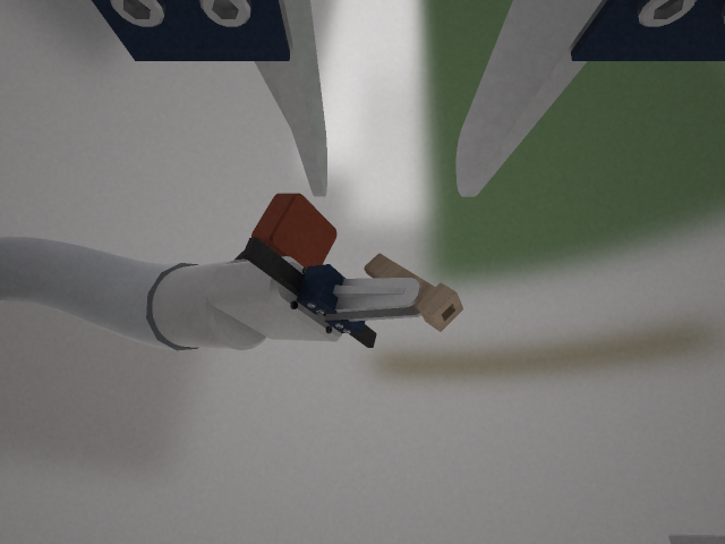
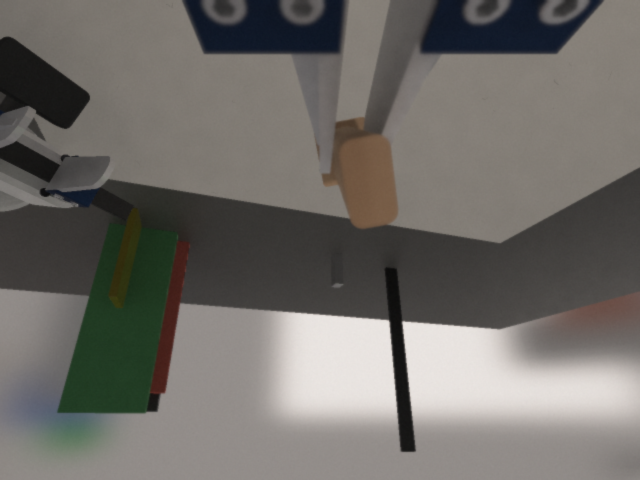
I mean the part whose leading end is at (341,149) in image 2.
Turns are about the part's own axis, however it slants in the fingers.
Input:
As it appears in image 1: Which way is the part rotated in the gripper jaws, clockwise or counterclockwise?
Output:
clockwise

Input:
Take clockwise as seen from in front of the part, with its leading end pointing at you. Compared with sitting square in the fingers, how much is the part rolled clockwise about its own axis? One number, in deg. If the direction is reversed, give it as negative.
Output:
+10.8

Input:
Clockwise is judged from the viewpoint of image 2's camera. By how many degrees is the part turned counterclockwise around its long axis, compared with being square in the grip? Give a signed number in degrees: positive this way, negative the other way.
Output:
+10.8
